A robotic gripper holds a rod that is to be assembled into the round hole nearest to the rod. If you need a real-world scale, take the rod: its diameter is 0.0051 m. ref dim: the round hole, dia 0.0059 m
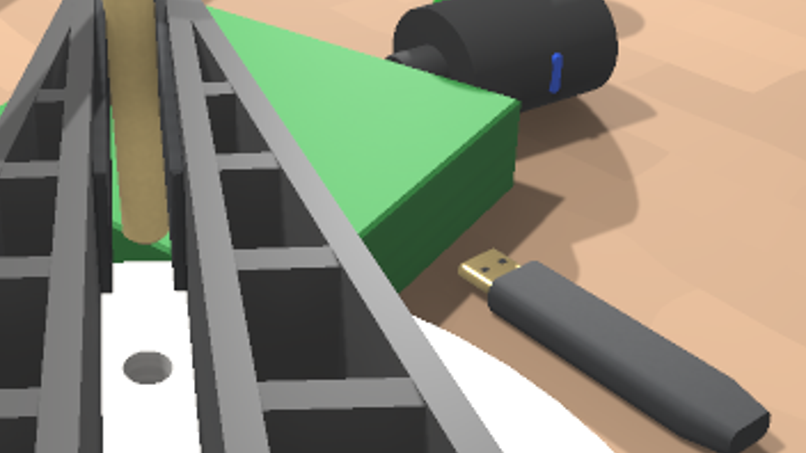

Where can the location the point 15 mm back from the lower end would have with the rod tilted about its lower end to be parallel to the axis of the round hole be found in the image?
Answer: (140, 113)
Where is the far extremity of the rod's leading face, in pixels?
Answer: (146, 226)
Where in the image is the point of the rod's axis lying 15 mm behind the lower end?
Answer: (137, 114)
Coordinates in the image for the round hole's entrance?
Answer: (147, 367)
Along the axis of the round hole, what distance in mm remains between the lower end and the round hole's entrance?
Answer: 20 mm
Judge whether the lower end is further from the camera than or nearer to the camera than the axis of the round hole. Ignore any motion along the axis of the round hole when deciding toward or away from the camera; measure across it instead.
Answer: Nearer
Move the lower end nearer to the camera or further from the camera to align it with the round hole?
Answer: Further
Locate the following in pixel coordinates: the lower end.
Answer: (146, 235)
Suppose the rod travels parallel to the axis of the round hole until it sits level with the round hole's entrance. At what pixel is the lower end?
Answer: (153, 384)
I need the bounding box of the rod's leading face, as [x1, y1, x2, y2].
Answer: [131, 226, 161, 244]
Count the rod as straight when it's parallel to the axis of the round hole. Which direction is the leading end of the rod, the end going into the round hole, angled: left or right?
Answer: right
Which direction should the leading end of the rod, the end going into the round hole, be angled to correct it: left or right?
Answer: left
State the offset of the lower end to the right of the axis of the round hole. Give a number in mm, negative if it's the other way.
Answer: 1
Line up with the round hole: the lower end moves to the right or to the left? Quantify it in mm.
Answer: 1 mm left
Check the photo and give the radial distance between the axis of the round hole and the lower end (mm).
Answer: 3
